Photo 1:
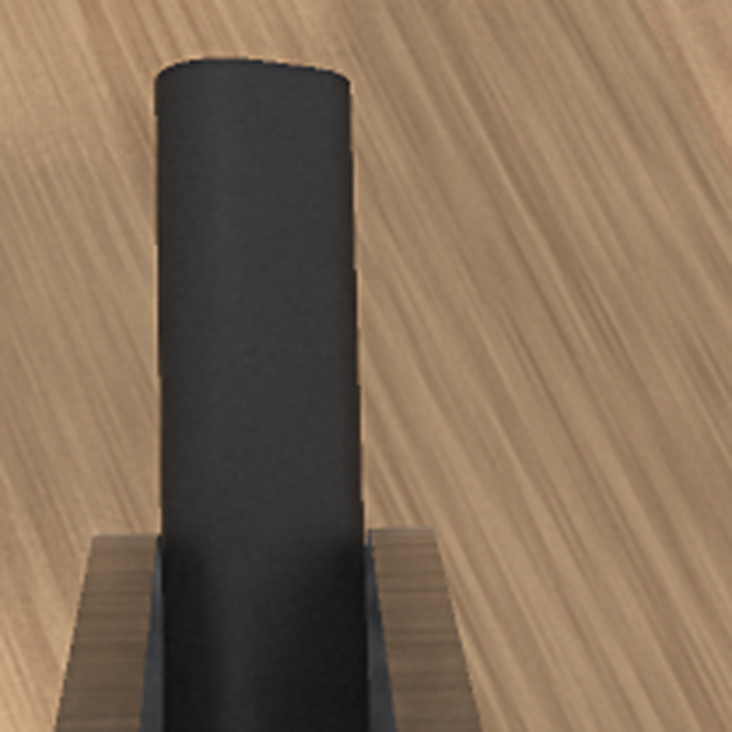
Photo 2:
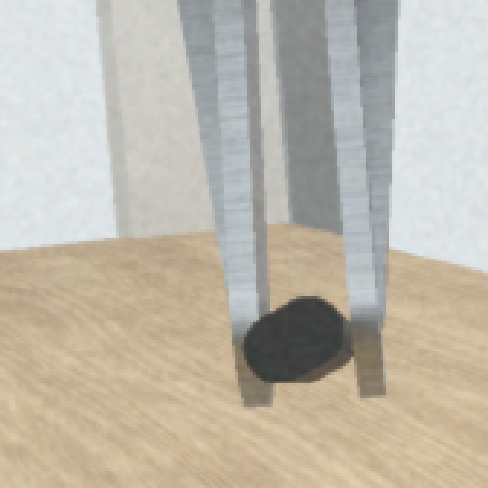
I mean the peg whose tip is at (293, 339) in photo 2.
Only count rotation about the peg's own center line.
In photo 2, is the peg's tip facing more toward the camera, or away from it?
Toward

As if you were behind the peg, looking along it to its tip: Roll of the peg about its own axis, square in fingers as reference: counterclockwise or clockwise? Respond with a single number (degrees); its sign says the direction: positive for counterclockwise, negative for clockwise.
-24
